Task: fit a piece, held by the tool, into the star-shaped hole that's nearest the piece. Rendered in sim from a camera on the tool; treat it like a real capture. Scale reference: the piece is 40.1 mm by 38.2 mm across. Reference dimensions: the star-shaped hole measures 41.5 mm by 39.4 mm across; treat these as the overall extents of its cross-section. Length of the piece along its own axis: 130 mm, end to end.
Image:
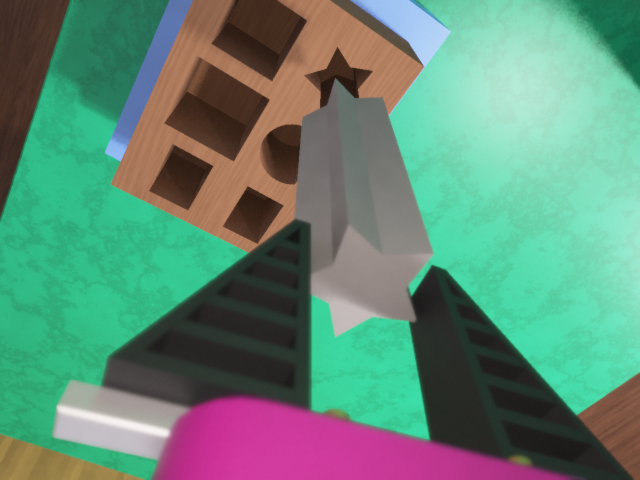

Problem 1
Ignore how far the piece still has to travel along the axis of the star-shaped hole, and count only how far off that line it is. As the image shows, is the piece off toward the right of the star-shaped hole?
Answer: Yes

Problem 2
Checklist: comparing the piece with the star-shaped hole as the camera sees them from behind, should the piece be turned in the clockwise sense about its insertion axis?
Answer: Yes

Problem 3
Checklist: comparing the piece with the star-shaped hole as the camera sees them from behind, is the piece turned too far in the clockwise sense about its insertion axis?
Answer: No

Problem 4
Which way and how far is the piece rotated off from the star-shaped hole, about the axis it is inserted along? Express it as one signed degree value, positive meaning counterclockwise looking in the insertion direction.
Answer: +11°

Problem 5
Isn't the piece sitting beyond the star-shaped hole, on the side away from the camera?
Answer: No

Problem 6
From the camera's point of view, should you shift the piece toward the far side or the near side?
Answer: The far side
